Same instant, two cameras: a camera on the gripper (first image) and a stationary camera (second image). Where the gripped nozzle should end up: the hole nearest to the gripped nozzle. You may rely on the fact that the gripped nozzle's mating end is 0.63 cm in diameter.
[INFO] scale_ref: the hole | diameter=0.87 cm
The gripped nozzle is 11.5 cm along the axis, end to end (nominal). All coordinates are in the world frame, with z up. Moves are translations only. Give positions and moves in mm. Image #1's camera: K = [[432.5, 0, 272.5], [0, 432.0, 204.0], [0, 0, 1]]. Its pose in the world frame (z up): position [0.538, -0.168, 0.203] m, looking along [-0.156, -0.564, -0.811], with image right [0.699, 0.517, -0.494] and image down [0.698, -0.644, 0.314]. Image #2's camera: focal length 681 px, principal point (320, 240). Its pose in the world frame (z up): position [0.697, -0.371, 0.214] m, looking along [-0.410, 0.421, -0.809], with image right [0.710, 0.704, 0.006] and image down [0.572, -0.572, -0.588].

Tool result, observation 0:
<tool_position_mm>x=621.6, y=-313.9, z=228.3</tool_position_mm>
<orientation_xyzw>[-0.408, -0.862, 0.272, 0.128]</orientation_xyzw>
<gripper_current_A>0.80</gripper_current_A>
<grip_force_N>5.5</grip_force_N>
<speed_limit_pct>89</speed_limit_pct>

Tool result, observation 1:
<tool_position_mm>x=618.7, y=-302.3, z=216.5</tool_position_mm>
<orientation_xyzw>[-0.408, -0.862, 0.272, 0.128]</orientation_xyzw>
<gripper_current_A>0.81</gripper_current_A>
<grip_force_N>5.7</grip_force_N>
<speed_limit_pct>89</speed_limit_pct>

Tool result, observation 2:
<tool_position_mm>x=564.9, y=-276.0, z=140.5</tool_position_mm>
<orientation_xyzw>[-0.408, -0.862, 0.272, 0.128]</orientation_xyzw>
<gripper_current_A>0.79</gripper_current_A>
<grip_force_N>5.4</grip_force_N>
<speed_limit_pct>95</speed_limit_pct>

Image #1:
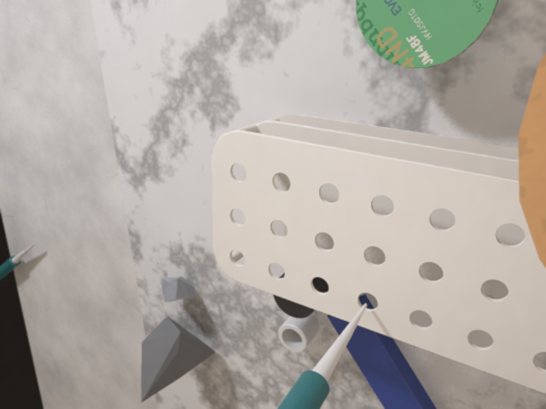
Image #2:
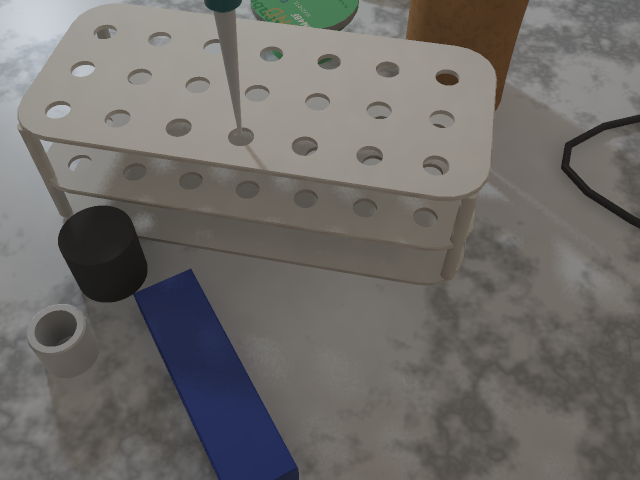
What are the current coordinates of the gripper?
x=564.9, y=-276.0, z=140.5
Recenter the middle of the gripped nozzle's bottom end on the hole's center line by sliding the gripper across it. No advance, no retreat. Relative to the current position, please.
x=-0.1, y=0.3, z=0.0
